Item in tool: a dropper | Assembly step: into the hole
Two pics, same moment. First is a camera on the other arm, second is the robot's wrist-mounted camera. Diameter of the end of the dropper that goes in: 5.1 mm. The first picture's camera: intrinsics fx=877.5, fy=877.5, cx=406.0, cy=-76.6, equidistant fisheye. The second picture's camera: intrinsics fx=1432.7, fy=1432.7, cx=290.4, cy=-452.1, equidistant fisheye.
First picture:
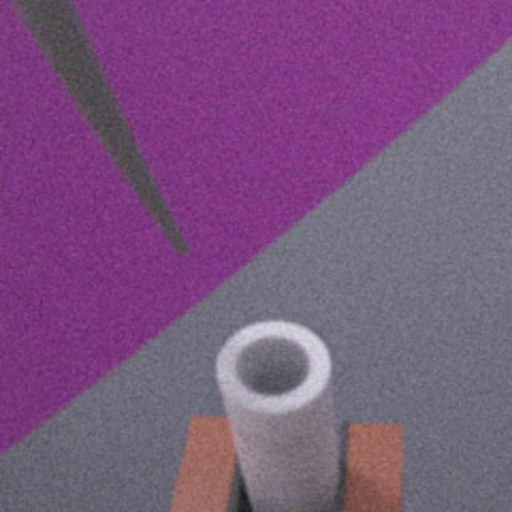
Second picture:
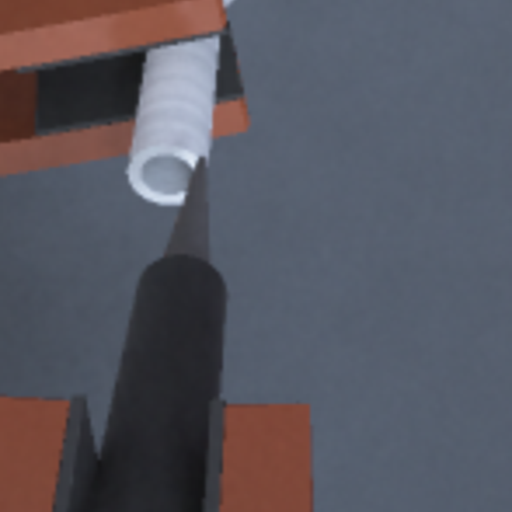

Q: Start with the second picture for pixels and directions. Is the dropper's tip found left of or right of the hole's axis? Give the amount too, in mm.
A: 3.7 mm right
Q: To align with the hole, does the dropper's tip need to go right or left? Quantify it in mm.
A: 3.7 mm left
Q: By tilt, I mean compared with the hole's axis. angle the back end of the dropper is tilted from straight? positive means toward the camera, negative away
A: +19°
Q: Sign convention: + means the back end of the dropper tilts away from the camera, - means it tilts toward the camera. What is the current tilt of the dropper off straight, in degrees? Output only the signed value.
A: -19
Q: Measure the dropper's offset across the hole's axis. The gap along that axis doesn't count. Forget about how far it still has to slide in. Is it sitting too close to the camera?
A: Yes
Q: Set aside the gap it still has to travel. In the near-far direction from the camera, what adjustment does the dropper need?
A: Move it farther from the camera.
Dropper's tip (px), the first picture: [184, 252]
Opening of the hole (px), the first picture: [273, 365]
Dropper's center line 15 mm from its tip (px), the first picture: [100, 109]
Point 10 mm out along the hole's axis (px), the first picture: [261, 290]
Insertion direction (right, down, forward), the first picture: [-0.02, 0.89, 0.45]
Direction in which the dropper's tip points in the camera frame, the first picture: [0.30, 0.88, 0.37]
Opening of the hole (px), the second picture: [167, 175]
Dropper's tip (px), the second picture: [201, 159]
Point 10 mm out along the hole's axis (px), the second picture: [160, 231]
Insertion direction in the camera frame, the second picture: [0.01, -0.26, 0.97]
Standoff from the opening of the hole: 7.0 mm
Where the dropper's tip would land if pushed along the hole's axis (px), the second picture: [205, 121]
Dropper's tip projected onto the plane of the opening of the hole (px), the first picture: [196, 304]
